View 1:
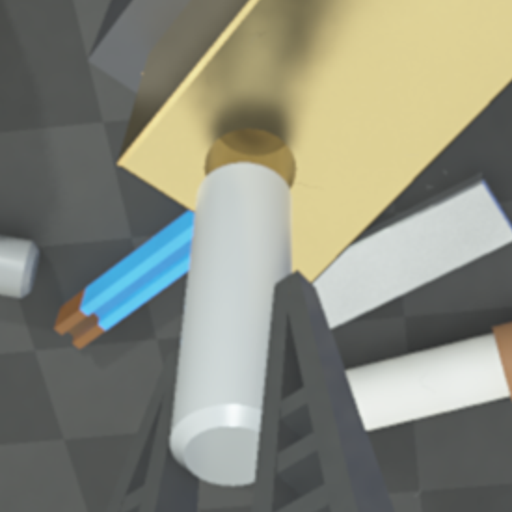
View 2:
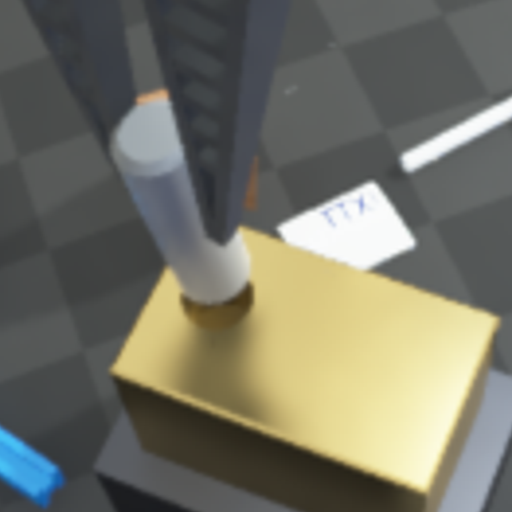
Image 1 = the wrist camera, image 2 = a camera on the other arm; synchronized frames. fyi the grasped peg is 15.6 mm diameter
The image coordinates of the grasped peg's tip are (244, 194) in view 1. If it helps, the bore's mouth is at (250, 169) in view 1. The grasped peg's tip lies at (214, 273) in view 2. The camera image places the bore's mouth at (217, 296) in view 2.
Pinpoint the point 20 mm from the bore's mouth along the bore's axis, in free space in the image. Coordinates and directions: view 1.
(244, 235)
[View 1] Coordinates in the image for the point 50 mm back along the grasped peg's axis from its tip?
(231, 436)
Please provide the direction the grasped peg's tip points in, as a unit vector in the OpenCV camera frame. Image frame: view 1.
[-0.02, -0.63, 0.78]
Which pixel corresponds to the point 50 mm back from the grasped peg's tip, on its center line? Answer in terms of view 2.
(156, 142)
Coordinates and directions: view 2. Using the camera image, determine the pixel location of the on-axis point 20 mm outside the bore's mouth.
(207, 248)
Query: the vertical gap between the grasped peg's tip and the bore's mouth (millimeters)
9 mm
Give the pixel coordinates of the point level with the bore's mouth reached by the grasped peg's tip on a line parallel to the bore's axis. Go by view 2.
(219, 294)
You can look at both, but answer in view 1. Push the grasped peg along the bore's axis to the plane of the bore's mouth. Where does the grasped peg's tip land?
(247, 166)
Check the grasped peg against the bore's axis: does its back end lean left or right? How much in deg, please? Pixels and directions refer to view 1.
right, 1 degree
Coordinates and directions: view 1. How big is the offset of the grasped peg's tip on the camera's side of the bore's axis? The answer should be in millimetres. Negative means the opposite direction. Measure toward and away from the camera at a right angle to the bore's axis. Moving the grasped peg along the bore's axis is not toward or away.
0
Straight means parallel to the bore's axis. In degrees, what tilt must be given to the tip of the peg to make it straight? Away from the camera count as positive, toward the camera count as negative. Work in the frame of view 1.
+6°
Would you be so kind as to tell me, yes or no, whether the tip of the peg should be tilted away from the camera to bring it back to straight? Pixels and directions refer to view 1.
Yes
